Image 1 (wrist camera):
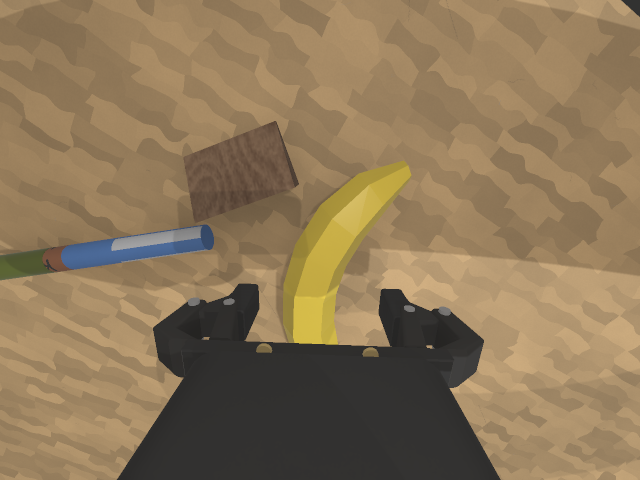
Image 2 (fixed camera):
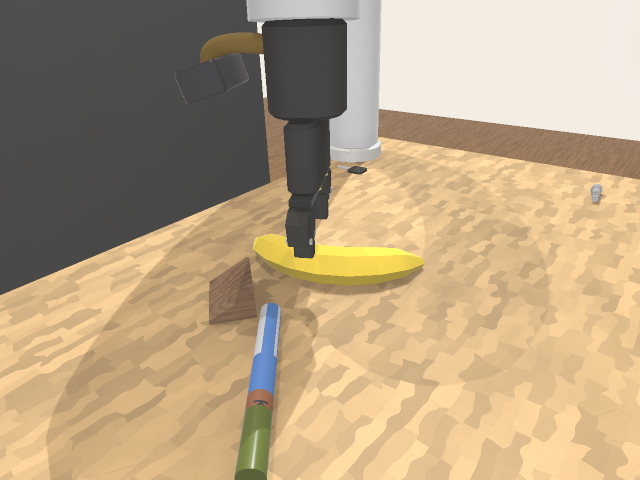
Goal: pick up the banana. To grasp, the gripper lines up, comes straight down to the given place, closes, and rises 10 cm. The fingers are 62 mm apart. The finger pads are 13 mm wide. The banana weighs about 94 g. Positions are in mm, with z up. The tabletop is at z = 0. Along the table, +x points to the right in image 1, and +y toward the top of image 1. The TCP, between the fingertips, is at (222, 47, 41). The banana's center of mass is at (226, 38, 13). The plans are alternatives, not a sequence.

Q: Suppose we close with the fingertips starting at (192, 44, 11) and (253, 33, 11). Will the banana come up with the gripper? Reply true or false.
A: true

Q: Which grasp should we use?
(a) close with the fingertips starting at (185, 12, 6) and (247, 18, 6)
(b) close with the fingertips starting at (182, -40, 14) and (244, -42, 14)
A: (a)

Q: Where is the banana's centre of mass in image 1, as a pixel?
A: (326, 291)

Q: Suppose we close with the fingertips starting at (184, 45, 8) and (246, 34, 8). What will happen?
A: It's held firmly, and lifts cleanly.

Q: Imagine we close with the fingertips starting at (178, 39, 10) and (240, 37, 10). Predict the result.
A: It's held firmly, and lifts cleanly.

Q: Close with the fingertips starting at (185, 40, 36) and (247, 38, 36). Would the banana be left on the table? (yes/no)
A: yes

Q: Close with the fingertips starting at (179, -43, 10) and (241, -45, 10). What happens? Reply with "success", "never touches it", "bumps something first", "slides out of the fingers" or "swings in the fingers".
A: bumps something first

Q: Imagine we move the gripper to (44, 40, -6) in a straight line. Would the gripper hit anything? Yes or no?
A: Yes

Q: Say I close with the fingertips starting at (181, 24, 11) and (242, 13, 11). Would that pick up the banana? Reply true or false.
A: true
